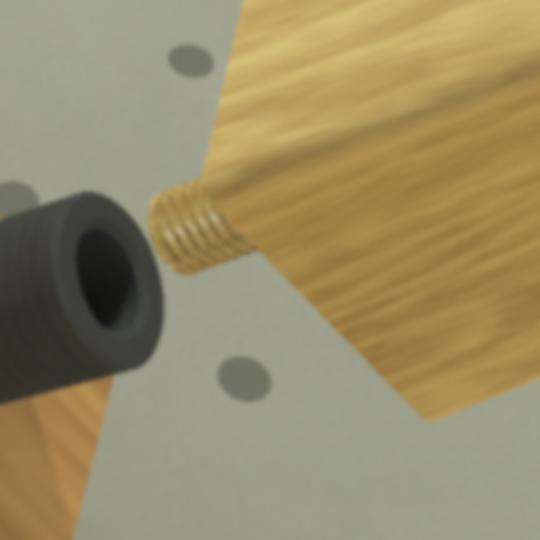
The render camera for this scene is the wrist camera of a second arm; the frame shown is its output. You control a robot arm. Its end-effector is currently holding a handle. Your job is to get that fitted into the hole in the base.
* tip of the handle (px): (173, 233)
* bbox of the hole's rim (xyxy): [80, 227, 144, 330]
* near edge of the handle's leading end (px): (150, 241)
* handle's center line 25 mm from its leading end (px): (501, 111)
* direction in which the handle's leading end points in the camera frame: [-0.70, 0.38, 0.60]
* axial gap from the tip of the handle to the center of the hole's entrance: 6.8 mm
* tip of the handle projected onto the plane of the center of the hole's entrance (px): (93, 258)
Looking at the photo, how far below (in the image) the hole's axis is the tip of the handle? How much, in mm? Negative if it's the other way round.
-1.7
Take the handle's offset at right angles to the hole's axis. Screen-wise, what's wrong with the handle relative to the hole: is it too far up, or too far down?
It's too far up on the screen.
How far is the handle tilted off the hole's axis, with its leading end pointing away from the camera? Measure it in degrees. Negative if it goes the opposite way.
3
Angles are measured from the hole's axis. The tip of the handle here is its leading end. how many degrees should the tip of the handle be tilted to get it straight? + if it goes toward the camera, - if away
+3°
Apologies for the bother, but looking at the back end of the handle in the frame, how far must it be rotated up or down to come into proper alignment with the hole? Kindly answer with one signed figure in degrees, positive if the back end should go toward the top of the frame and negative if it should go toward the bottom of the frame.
-3°
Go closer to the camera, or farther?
Farther.
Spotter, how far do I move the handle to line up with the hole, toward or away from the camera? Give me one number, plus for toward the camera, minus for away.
-1.6 mm
